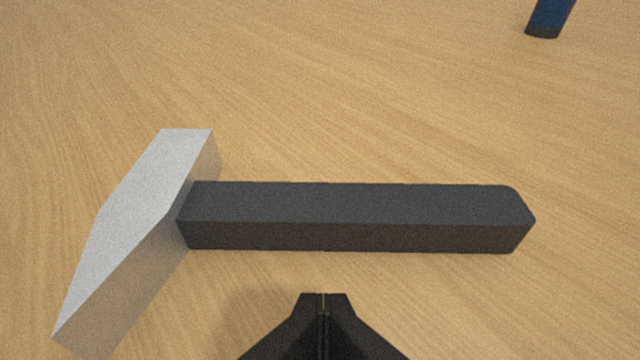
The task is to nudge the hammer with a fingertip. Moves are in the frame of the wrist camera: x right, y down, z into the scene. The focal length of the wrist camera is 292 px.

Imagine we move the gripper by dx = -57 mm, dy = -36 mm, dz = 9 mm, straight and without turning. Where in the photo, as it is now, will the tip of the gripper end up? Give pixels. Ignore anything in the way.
[186, 226]

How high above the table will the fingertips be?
35 mm

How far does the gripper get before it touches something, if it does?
All the way
